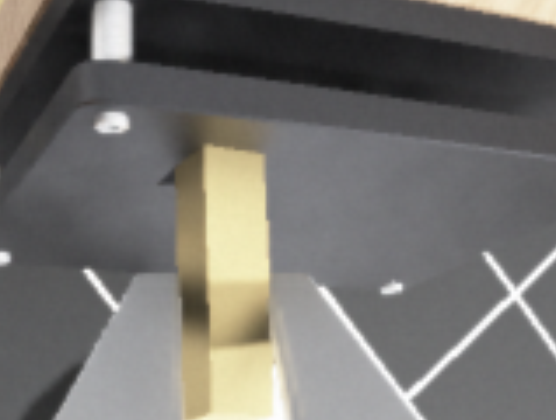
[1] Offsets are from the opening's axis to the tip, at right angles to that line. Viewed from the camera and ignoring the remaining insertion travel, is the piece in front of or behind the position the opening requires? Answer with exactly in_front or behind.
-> in_front
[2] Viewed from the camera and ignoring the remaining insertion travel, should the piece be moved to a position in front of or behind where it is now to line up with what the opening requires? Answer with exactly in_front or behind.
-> behind
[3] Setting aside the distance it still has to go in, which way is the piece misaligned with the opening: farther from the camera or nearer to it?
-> Nearer
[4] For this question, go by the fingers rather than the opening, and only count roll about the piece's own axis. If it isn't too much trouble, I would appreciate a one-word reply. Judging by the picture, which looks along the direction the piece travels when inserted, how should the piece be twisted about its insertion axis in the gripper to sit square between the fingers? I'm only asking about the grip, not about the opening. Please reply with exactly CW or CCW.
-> CCW
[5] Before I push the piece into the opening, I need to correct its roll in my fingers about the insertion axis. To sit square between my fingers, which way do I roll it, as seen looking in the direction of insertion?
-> Counterclockwise
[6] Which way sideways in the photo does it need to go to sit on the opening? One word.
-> left
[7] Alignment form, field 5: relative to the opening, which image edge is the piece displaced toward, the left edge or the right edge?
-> Right edge
